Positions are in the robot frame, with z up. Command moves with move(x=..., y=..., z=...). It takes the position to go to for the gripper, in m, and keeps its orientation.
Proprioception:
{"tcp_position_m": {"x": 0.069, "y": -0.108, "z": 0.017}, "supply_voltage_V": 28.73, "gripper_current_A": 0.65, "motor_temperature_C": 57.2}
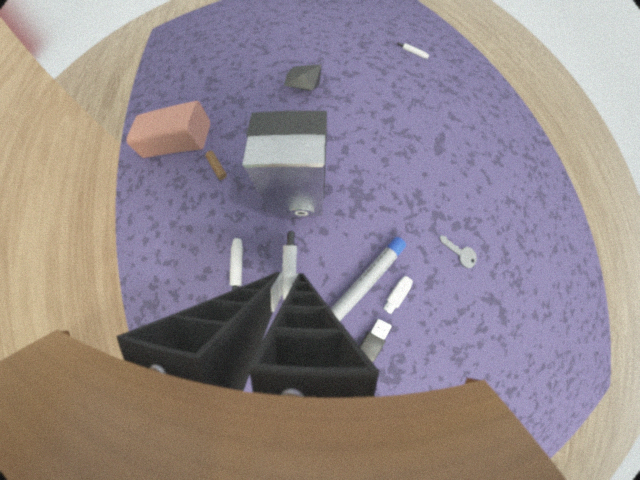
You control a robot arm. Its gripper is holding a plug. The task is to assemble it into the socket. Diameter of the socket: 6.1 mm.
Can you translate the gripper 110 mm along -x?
move(x=-0.041, y=-0.108, z=0.017)
